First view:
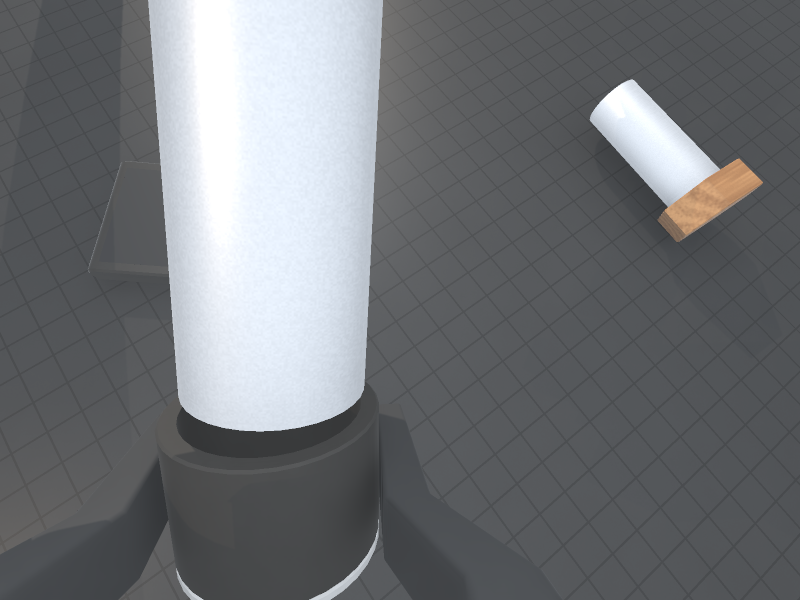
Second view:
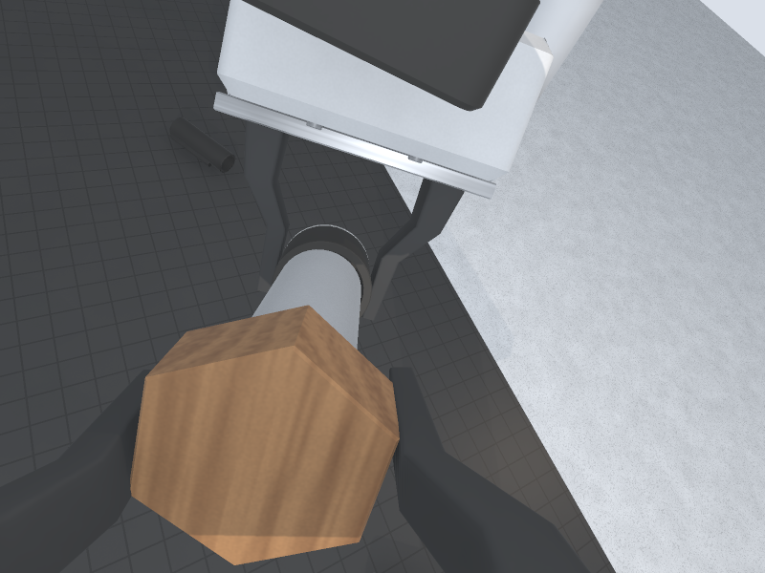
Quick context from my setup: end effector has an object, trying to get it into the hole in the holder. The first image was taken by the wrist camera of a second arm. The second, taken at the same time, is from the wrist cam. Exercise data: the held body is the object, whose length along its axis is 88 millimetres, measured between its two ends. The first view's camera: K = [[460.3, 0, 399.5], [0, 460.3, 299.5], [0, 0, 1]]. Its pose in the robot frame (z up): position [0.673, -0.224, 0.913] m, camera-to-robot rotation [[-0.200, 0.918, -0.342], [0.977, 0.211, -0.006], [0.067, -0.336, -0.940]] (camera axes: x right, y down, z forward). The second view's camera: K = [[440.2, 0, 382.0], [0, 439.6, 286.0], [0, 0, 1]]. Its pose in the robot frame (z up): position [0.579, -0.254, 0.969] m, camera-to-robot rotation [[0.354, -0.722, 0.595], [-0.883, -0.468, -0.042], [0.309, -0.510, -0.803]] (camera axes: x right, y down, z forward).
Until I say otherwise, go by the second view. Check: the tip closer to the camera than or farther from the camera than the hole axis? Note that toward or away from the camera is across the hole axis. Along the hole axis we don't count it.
Closer
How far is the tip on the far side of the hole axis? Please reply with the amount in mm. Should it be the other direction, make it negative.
-2
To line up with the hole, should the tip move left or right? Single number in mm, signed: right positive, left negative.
1
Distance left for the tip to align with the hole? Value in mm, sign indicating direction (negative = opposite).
-1
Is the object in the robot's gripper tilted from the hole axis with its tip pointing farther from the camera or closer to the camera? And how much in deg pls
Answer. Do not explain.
Farther, 0.5 degrees
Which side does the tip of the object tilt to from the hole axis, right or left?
Right
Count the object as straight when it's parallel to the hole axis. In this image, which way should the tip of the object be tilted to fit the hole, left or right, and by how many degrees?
Left, 3.0 degrees
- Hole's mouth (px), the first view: [273, 404]
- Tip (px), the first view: [276, 382]
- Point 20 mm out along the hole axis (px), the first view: [265, 294]
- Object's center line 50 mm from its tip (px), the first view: [272, 53]
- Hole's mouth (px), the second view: [322, 289]
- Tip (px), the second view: [319, 289]
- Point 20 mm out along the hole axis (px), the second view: [318, 311]
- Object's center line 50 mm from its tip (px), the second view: [296, 358]
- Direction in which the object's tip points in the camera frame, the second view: [-0.02, -0.34, 0.94]
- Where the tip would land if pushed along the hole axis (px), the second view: [320, 284]
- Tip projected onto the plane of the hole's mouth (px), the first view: [278, 409]
